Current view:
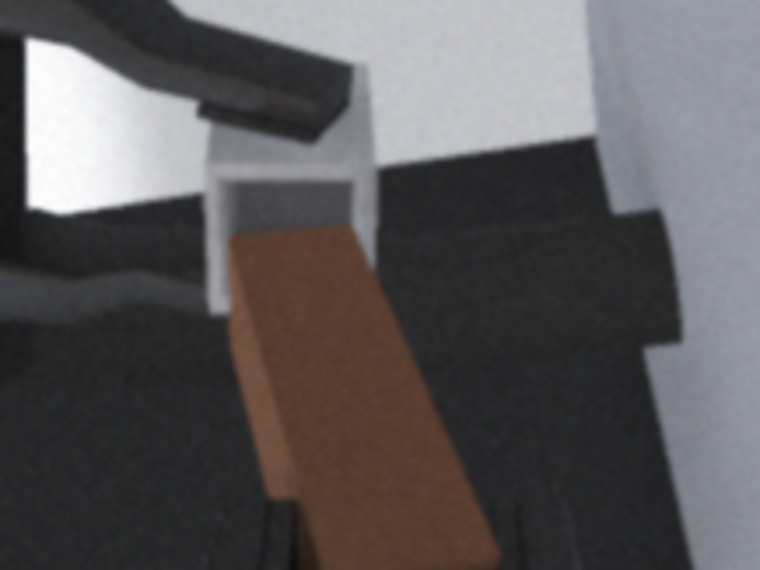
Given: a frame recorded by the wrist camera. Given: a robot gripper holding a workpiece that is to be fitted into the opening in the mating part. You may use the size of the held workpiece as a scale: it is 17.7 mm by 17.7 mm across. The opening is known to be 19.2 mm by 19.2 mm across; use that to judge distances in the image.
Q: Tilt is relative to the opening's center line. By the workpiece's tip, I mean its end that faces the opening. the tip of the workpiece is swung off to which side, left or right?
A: left
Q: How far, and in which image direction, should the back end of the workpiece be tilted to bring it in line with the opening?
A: 10° to the left
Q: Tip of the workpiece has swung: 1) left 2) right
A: 1
